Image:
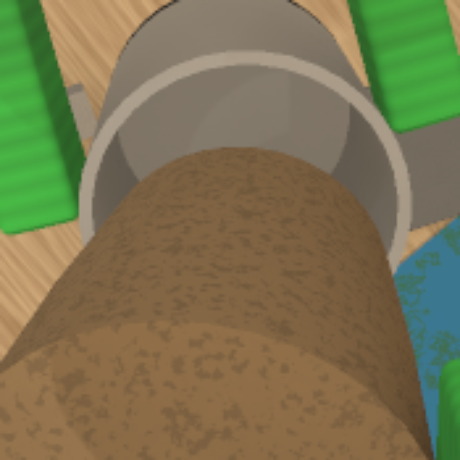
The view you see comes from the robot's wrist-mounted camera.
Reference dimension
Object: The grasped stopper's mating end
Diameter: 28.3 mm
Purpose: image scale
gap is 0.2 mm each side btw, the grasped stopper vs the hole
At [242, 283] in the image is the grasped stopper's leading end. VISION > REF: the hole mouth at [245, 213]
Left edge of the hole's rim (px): [93, 228]
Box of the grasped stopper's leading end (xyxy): [99, 147, 388, 406]
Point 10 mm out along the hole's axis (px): [250, 249]
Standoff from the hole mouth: 10.4 mm
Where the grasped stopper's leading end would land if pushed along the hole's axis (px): [238, 242]
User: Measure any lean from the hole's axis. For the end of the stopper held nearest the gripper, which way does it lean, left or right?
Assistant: left
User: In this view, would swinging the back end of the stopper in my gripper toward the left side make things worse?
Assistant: Yes
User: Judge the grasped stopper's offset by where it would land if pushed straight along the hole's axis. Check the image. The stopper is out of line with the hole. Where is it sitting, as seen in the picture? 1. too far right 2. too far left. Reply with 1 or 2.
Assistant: 2
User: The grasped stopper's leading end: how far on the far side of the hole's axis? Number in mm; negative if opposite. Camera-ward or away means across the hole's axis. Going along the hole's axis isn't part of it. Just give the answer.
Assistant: +2.8
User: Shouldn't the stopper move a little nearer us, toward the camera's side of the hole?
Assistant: Yes
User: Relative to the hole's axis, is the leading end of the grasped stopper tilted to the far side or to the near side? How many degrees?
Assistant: Near side, 2°
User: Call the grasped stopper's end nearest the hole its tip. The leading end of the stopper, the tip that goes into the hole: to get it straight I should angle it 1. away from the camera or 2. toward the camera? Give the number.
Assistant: 1
